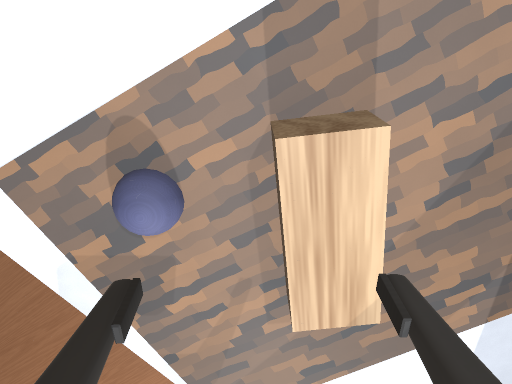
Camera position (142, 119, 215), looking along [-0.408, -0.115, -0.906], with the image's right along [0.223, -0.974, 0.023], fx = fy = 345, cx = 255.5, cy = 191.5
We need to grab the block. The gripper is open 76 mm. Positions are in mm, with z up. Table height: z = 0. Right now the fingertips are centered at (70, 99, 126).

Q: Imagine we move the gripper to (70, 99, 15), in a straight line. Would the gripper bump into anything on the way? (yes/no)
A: yes
